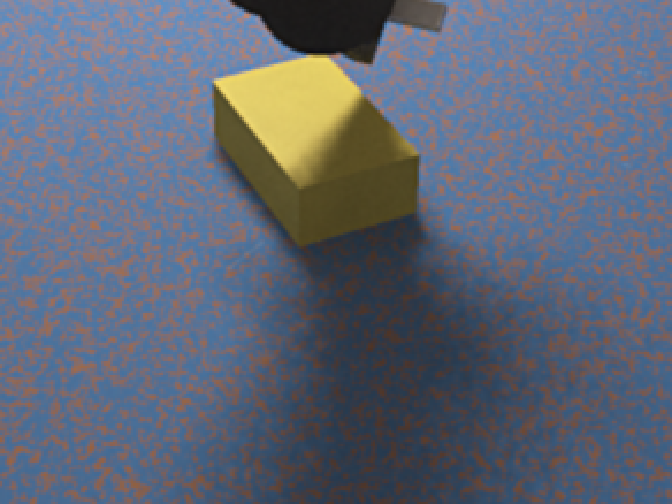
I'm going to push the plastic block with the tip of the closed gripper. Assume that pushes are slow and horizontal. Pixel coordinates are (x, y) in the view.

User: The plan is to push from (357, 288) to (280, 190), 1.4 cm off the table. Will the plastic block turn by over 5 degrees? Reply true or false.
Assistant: true

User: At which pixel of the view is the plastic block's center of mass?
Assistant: (312, 144)
